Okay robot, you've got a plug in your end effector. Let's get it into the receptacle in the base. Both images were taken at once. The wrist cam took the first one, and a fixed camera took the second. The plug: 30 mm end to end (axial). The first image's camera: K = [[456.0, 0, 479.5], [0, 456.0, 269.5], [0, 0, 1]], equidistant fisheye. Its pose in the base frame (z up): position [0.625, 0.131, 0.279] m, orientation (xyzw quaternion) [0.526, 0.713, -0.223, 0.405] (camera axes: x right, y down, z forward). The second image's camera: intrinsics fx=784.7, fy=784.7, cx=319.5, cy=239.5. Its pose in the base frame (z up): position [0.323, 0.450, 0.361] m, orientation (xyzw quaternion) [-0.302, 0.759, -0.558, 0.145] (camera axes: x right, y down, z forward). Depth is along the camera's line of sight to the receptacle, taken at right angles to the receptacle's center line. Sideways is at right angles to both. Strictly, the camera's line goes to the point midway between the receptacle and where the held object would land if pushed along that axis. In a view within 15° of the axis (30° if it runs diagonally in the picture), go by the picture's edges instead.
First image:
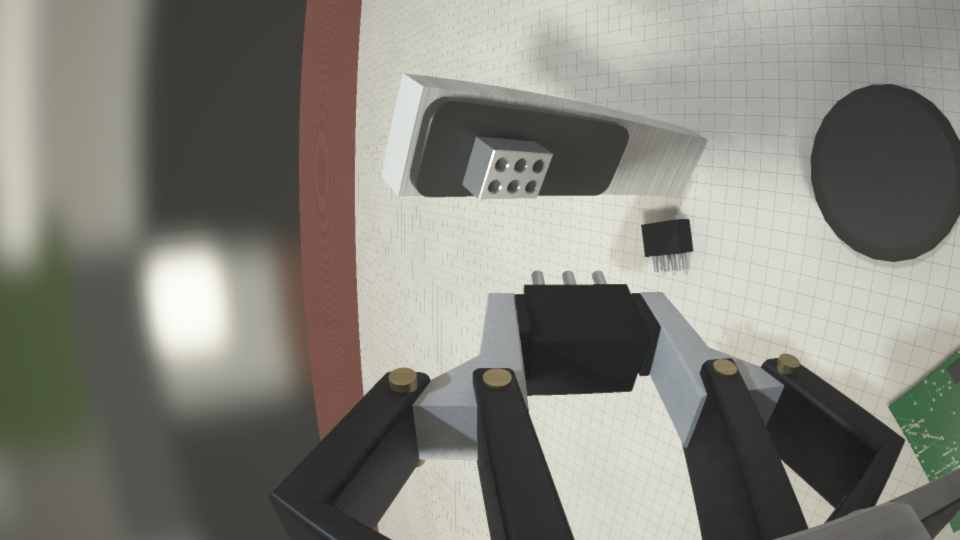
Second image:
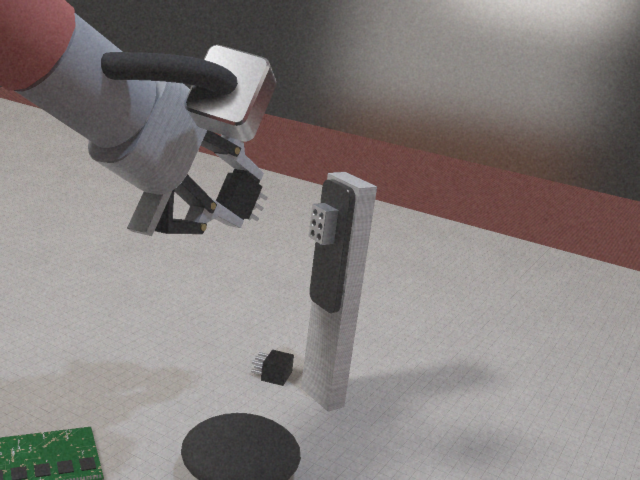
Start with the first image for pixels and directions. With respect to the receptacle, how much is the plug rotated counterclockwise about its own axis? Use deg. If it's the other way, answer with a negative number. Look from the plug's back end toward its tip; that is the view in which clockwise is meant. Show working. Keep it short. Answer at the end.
Across its tip, its midline runs from (532, 288) to (599, 287)
Matched to the receptacle, that would run from (533, 280) to (596, 295)
So it's rolled about 16° counterclockwise
=> 16

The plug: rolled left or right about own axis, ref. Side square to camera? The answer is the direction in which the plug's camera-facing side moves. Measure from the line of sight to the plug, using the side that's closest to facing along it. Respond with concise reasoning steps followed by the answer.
Across its tip, its midline runs from (532, 288) to (599, 287)
Square to the camera, that would run from (532, 296) to (599, 279)
So it's rolled about 18° right
=> right

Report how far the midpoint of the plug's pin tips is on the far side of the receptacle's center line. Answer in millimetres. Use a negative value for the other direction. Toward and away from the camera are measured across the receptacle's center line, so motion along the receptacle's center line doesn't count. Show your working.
The first image: tip at (566, 287), receptacle at (517, 176)
The second image: tip at (258, 208), receptacle at (316, 224)
Let g be the gap along the axis, d the offset away from the first image's camera, and s the offset downward in the first image
s ≈ 15.0 mm
In the first image it looks 28.3 mm out along the axis: 0.73 g + 0.68 d - 0.05 s = 28.3
In the second image it looks -15.7 mm across the axis (down is positive): 0.58 d - 0.81 s = -15.7
Solving: g = 45.5 mm, d = -6.1 mm
=> -6.1

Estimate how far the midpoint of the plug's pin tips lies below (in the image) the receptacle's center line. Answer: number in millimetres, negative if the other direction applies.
15.0

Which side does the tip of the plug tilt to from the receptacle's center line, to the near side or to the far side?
far side

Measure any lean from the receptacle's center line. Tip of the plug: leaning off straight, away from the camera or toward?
Away
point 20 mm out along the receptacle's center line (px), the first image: (554, 206)
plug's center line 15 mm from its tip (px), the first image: (575, 325)
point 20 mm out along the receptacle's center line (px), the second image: (294, 227)
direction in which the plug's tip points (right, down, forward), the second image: [0.62, 0.41, 0.67]
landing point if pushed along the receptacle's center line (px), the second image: (311, 203)
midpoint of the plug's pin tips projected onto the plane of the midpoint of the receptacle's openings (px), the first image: (477, 201)

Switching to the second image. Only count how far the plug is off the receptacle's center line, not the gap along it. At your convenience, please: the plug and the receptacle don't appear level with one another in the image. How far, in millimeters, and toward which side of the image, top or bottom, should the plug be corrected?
Toward the bottom, 15.7 mm

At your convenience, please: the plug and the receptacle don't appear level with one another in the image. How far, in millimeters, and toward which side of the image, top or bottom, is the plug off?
Toward the top, 15.7 mm

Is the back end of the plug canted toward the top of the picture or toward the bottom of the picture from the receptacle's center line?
up

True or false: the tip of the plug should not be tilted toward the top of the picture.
False
